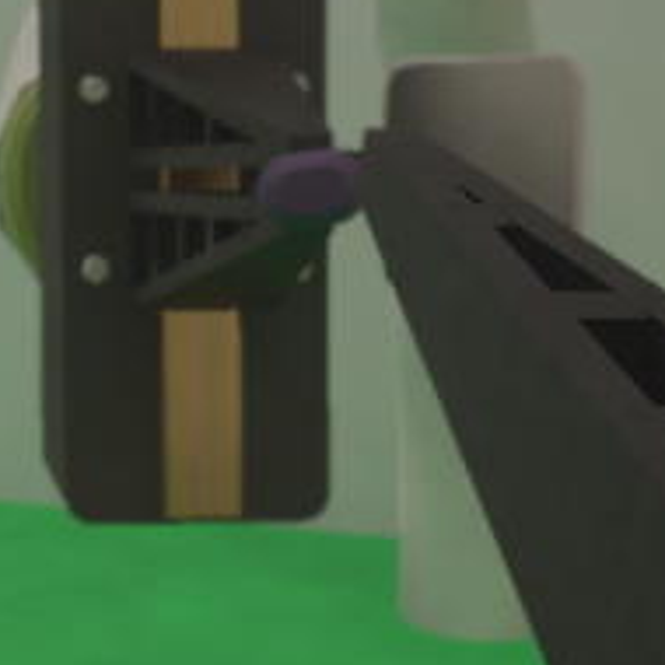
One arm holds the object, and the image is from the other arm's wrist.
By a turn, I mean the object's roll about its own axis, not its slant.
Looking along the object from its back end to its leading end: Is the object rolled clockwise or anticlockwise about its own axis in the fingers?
Clockwise
